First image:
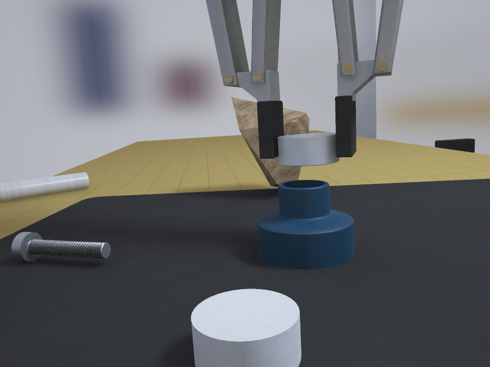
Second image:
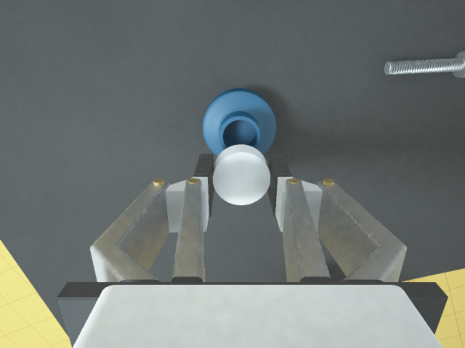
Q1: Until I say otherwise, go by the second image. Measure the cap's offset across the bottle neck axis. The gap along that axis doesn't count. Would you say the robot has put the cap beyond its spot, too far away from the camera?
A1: Yes

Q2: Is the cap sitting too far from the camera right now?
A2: Yes
